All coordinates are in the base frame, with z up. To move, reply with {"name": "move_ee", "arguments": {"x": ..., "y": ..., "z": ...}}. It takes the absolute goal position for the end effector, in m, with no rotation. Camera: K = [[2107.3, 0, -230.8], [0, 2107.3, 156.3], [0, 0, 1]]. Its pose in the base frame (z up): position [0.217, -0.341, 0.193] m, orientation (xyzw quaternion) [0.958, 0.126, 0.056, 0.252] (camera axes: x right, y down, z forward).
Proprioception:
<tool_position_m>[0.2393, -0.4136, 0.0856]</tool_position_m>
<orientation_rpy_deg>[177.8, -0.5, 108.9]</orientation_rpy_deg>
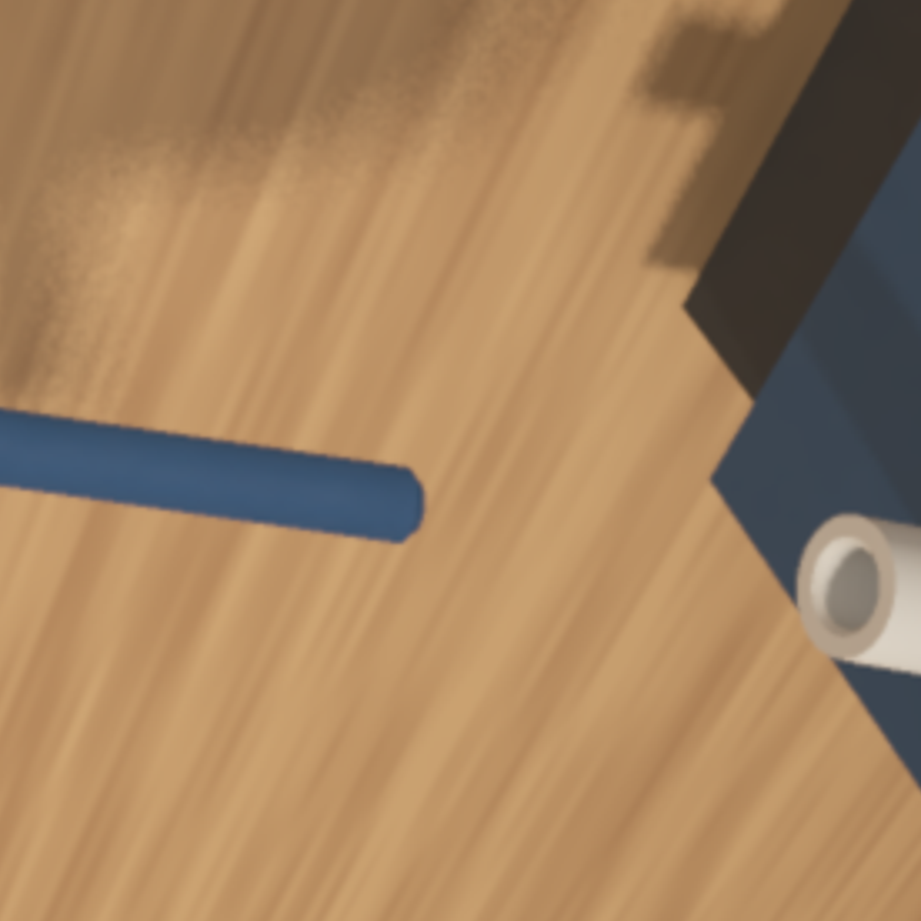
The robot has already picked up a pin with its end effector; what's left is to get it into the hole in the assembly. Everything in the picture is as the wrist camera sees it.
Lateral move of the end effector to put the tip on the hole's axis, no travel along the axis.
{"name": "move_ee", "arguments": {"x": 0.2393, "y": -0.4136, "z": 0.0858}}
